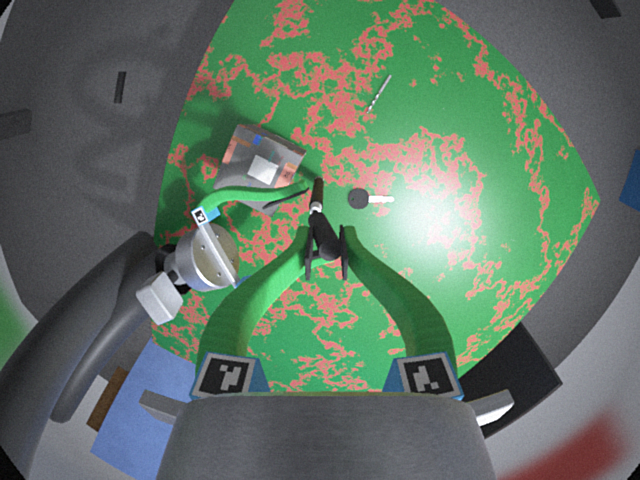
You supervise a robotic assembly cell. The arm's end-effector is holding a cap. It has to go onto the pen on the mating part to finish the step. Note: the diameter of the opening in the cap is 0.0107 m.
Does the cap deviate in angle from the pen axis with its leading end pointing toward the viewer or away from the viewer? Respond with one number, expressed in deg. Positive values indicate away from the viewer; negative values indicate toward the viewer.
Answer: 3

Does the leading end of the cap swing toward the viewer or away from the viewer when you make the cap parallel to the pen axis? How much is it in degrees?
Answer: Toward, 3°

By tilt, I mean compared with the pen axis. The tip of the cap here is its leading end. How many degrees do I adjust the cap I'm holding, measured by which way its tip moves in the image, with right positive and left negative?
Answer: 11°

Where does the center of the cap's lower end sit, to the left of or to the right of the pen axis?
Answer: Right

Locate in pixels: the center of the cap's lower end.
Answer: [317, 220]

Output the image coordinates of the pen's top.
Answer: [314, 216]

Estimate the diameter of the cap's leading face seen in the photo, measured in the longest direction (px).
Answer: 19 px

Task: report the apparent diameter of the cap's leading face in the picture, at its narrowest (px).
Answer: 17 px

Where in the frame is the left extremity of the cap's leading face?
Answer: [307, 219]

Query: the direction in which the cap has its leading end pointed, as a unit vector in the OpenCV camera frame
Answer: [-0.19, -0.38, 0.91]

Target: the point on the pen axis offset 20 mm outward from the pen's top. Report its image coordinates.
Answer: [313, 226]

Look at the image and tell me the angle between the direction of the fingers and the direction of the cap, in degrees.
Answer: 11°

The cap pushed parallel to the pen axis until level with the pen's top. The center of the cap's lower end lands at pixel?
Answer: [317, 215]
